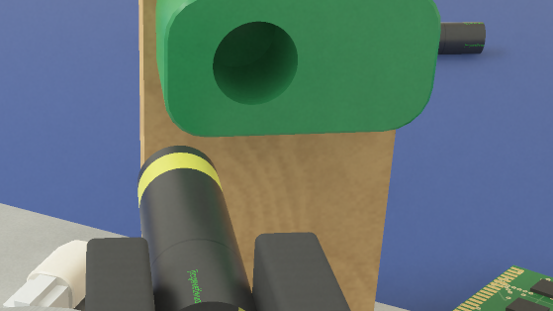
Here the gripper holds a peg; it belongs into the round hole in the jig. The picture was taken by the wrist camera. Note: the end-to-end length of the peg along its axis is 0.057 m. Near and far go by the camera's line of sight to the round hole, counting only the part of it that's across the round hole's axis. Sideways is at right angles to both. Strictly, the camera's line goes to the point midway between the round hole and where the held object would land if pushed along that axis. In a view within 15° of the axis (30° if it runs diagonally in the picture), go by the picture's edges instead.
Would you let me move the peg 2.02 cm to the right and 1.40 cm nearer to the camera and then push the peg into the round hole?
Yes. It's already straight, so go ahead.
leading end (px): (177, 183)
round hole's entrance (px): (255, 64)
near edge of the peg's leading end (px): (164, 147)
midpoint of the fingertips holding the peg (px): (200, 289)
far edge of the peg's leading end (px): (189, 218)
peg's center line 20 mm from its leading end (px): (186, 229)
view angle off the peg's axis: 23°
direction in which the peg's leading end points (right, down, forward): [0.02, -0.47, 0.88]
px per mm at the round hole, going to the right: 5.6
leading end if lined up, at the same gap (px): (262, 77)
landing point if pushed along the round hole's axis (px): (174, 166)
